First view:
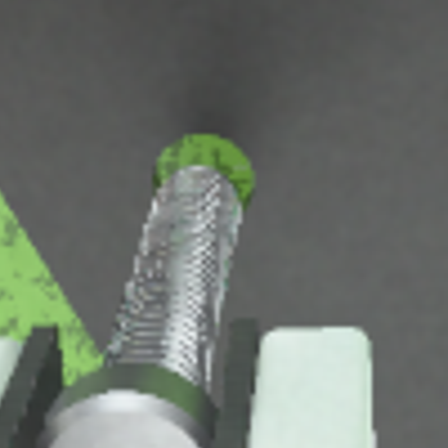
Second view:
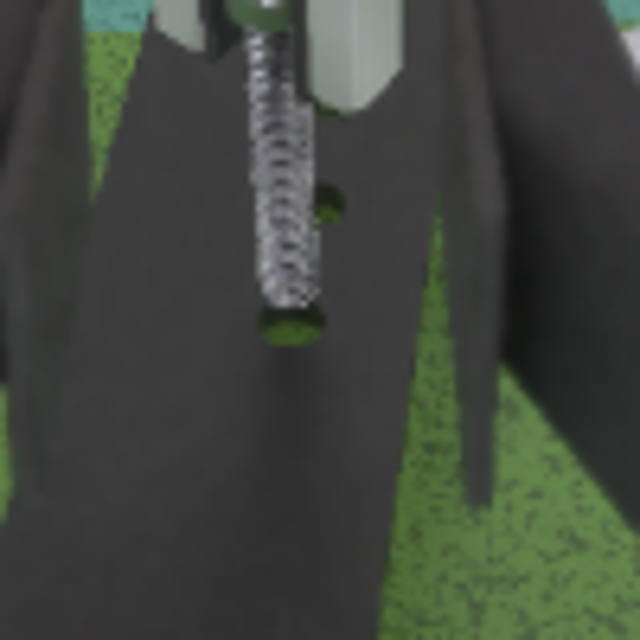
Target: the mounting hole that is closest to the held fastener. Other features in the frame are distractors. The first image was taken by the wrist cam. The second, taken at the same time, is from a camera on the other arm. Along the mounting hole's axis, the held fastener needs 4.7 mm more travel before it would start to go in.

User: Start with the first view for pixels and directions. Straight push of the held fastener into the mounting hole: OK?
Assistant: Yes. It's lined up and straight, so push it straight in.
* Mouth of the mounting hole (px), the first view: (203, 183)
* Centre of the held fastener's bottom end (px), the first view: (198, 203)
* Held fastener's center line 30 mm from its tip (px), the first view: (154, 375)
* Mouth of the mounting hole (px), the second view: (291, 321)
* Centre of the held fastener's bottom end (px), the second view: (289, 290)
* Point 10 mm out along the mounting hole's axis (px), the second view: (287, 255)
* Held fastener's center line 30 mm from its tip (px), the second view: (278, 73)
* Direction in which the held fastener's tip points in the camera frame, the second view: [0.03, 0.74, 0.67]
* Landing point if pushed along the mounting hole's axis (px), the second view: (291, 321)
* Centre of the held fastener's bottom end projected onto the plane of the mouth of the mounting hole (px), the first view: (203, 183)
